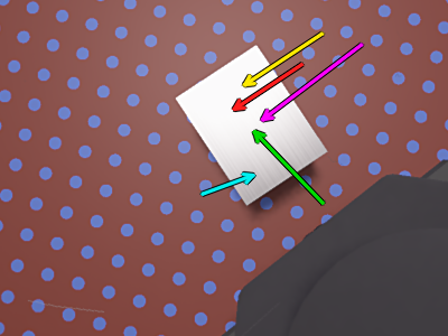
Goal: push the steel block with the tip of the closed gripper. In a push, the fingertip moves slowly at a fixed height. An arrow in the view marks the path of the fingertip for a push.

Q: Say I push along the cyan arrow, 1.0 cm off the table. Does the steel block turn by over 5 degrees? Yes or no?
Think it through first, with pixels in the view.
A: The push goes from (202, 193) to (253, 175).
In the view, it goes mostly right.
The center of mass is at (251, 128).
The push's line passes below the center of mass.
Pushing right, below the center of mass, turns it counterclockwise.
Answer: Yes
